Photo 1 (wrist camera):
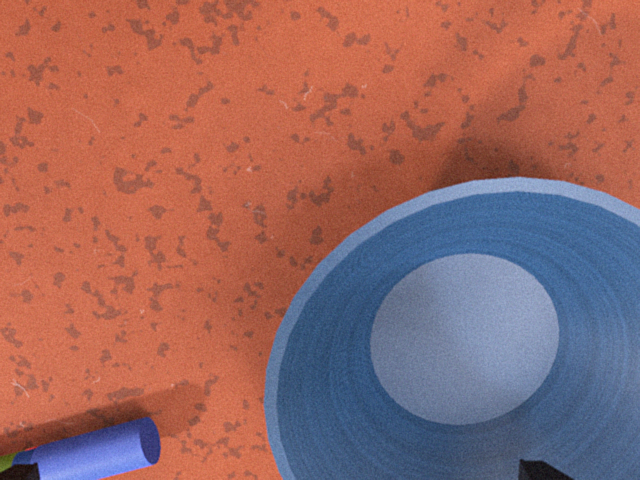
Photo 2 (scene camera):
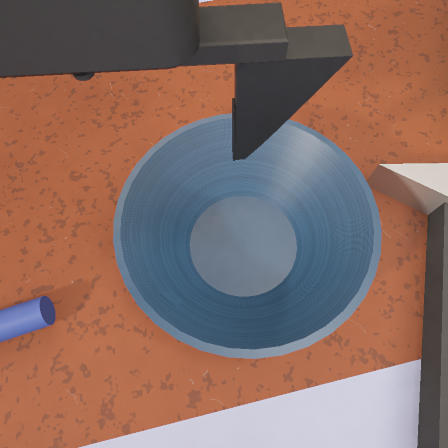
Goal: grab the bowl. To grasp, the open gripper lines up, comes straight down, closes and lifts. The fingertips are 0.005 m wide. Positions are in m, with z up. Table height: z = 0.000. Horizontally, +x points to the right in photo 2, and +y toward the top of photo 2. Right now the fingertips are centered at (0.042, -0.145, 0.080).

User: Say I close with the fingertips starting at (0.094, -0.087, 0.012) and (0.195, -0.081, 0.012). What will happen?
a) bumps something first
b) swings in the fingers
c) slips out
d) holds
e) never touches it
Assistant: a
